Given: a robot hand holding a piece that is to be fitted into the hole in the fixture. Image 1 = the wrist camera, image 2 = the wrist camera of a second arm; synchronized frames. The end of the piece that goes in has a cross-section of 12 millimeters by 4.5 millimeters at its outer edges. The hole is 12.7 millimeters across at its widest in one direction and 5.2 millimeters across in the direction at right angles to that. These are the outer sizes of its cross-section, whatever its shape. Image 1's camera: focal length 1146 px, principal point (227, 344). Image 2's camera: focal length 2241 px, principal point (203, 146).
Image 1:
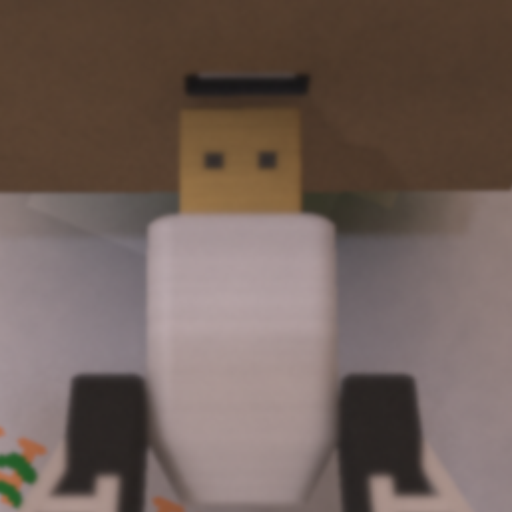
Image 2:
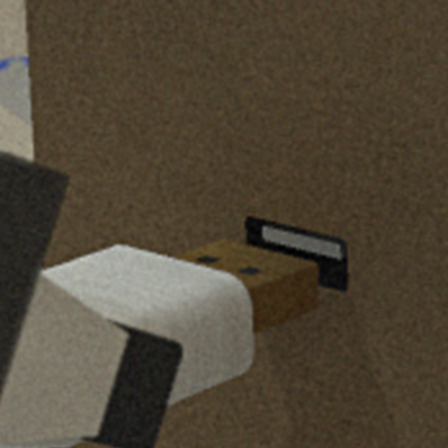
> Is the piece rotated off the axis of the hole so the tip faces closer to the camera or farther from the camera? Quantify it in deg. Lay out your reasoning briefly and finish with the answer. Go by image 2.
If it were straight, the piece would be seen about 46° from end-on
It's seen about 46° from end-on
Its tail end leans 46 - 46 = 0°
Final answer: 0 degrees
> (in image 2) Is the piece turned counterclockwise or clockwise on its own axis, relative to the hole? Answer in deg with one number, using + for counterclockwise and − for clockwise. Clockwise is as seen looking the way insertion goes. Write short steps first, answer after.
Across its tip, its midline runs from (270, 249) to (271, 295)
Matched to the hole, that would run from (270, 249) to (271, 295)
So it's rolled about 0°
Final answer: 0
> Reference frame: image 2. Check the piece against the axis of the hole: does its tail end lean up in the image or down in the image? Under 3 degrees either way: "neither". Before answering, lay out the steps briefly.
Tip at (271, 272)
10 mm back along its center line: (196, 301)
If it were straight, that would be at (196, 301)
The difference has a component of 0.0 px down in the image
At about 11.14 px/mm, that's 0.0 / 11.14 = 0.0 mm
Its tail end leans asin(0.0 / 10) = 0° that way
Final answer: neither
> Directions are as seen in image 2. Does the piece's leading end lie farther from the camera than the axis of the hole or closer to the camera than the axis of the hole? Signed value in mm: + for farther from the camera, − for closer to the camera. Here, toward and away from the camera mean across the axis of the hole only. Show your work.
Image 2: tip at (271, 272), hole at (295, 253)
Image 1: tip at (240, 115), hole at (247, 85)
Let g be the gap along the axis, d the offset away from image 2's camera, and s the offset downward in image 2
s ≈ 0.9 mm
In image 2 it looks 2.8 mm out along the axis: 0.7 g + 0.71 d = 2.8
In image 1 it looks -0.7 mm across the axis (right is positive): -0.91 d + 0.42 s = -0.7
Solving: g = 2.8 mm, d = 1.2 mm
Final answer: 1.2
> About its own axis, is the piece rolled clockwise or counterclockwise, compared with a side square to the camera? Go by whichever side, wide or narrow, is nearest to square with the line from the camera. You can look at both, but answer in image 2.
Clockwise
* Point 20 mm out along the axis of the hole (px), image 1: (248, 275)
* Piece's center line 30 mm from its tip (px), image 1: (242, 406)
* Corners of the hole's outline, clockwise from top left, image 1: (183, 74), (311, 73), (307, 95), (185, 96)
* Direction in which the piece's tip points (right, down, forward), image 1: [-0.01, -0.98, 0.21]
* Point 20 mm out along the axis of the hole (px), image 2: (144, 310)
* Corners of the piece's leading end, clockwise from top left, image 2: (223, 238), (319, 262), (320, 309), (224, 283)
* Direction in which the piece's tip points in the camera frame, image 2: [0.69, -0.22, 0.69]
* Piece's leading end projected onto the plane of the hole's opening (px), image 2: (290, 265)
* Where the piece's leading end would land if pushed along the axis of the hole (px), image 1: (239, 90)
